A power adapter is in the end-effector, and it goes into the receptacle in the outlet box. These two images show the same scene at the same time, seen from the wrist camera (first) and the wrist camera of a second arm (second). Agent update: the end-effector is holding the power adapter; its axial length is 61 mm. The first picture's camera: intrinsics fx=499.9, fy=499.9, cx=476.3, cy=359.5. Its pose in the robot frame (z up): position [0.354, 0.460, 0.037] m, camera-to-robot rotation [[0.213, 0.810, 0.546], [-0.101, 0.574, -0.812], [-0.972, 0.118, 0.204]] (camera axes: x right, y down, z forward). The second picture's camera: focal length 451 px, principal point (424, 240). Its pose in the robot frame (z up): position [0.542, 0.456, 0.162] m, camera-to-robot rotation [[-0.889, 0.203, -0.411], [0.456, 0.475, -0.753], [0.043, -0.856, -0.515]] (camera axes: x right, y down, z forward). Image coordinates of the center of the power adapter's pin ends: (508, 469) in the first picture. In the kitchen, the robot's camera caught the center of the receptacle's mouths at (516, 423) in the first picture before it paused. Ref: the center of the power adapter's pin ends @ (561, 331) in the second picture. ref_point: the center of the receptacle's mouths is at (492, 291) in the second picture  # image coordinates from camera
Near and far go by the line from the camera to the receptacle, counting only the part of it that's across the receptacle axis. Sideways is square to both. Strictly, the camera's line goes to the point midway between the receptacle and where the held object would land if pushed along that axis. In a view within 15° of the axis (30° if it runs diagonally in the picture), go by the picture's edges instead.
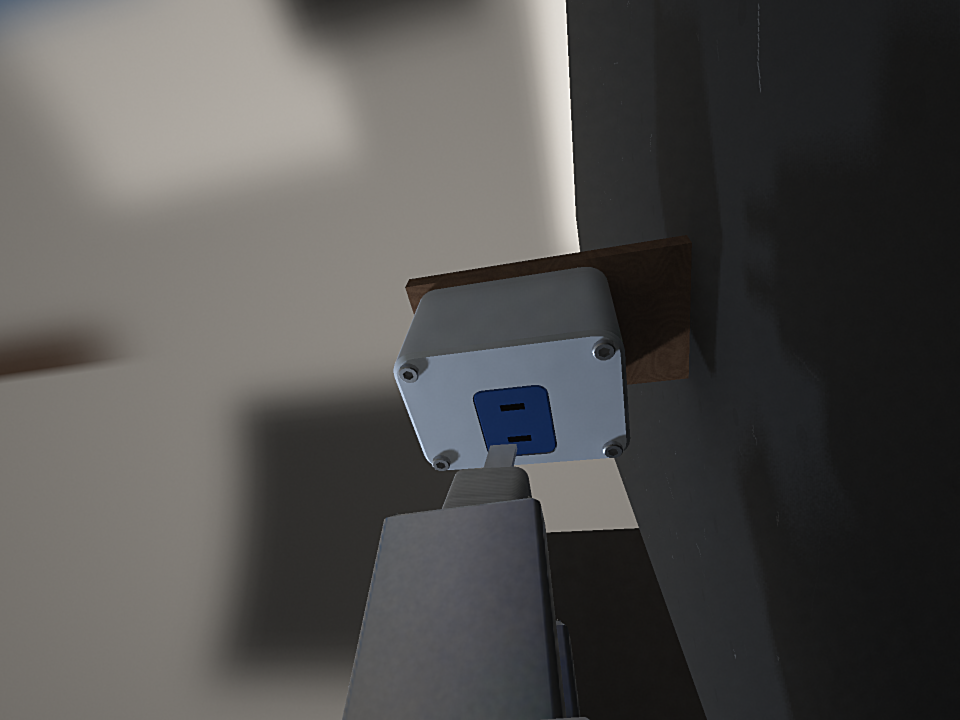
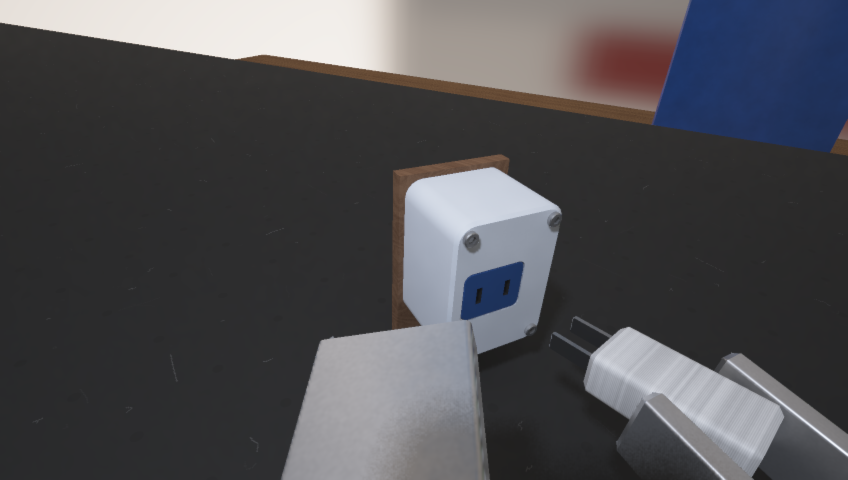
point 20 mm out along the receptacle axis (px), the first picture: (513, 474)
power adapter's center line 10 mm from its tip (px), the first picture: (502, 494)
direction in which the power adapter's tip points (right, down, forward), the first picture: [0.18, -0.36, 0.92]
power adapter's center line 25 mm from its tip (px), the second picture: (631, 372)
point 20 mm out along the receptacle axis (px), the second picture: (525, 324)
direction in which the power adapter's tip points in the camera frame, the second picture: [-0.67, -0.38, 0.64]
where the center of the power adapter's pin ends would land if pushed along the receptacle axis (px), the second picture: (513, 287)
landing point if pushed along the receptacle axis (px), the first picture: (512, 397)
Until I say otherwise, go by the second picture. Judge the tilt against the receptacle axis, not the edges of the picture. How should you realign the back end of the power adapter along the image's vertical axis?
Tilt it down
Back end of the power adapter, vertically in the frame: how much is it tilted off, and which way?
12°, up
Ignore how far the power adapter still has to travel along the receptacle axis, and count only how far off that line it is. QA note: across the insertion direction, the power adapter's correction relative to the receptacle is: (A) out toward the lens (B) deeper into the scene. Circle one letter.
A
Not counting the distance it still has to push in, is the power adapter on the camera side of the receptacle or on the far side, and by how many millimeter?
On the far side, 7.2 mm.
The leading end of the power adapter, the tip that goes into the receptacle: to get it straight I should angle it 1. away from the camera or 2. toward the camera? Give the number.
1
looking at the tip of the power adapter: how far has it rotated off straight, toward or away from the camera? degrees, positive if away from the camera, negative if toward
-8°
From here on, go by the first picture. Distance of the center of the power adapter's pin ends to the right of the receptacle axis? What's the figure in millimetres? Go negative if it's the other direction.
-1.4
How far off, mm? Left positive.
1.4 mm
